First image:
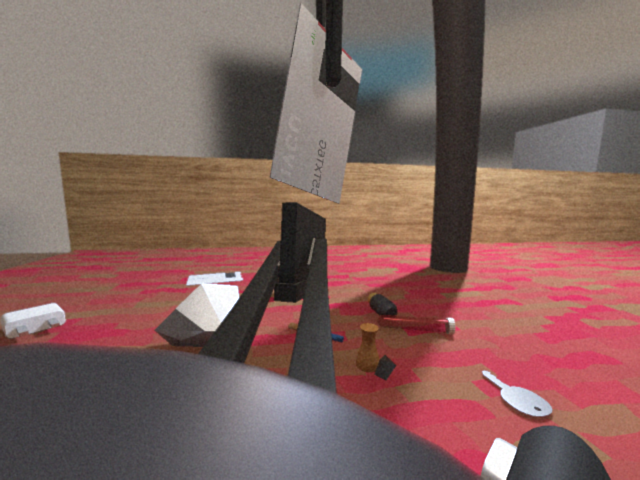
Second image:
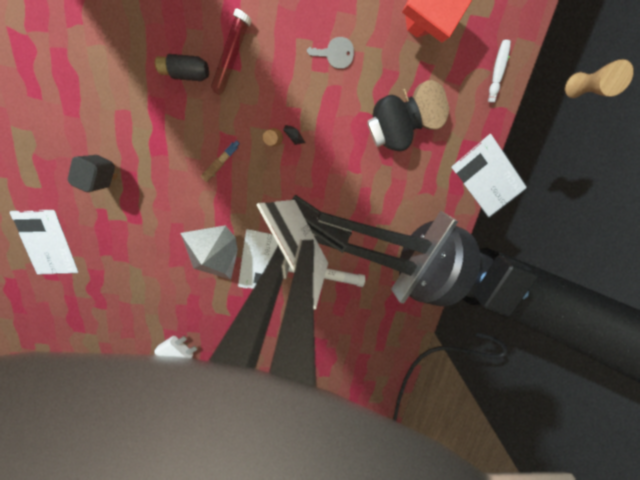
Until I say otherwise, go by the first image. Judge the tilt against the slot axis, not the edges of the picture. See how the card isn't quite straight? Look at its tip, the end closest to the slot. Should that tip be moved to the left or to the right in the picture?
Right

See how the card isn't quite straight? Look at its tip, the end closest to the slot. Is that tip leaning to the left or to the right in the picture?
Left
